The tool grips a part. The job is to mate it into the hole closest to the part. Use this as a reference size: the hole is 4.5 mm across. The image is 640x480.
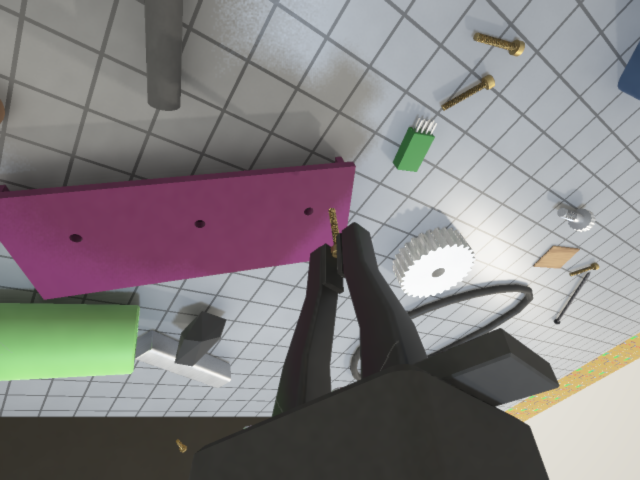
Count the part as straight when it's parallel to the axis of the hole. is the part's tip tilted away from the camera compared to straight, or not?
no
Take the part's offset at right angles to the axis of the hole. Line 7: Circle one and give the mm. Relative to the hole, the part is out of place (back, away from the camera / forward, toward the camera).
Forward, toward the camera, 5 mm
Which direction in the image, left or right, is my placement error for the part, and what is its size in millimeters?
Right, 10 mm
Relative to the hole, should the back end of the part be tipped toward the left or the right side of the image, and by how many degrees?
Toward the right side, 10 degrees
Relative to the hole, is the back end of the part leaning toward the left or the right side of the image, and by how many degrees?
Toward the left side, 10 degrees
